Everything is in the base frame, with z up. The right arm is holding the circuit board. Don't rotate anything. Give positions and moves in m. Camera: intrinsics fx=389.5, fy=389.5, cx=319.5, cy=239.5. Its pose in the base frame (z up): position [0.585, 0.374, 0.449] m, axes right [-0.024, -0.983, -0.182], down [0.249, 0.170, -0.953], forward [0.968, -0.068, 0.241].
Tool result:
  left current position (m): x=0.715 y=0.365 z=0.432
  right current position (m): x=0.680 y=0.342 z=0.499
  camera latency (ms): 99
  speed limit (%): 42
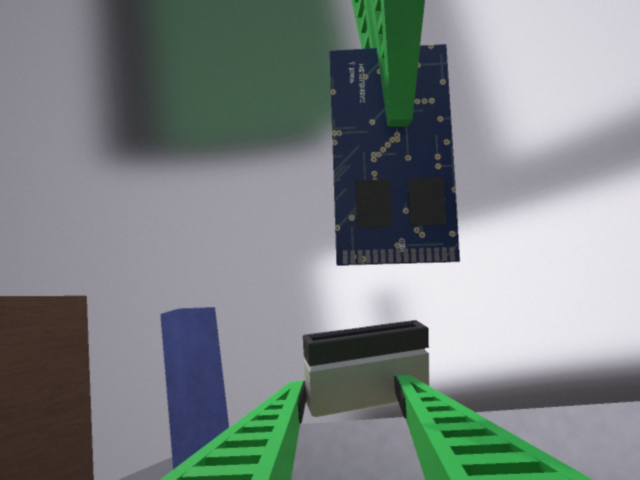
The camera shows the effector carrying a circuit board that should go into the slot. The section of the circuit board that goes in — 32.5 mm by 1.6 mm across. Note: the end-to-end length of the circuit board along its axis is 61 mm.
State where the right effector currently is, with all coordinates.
x=0.680 y=0.342 z=0.499

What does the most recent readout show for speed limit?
42%

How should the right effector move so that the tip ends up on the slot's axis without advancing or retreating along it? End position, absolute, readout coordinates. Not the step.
x=0.695 y=0.348 z=0.505
